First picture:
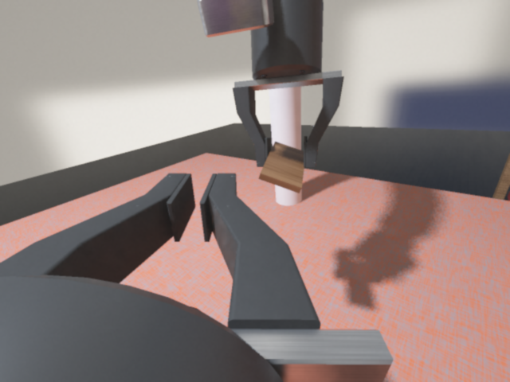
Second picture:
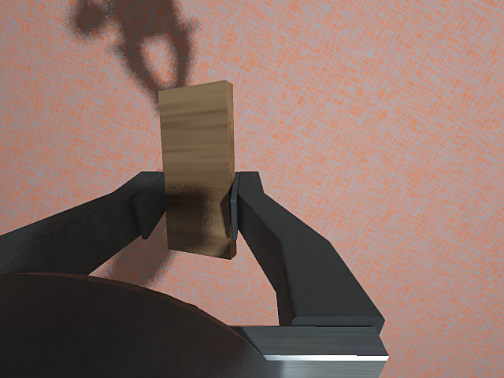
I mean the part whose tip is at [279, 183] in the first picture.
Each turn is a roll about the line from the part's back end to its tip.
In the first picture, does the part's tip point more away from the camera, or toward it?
Toward

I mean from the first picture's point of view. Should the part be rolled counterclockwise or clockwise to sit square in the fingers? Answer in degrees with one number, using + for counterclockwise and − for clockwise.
22.2

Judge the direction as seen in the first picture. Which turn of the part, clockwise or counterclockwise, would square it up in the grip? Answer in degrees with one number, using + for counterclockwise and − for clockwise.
22.2

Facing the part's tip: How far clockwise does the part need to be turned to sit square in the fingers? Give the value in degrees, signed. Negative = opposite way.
-22.2
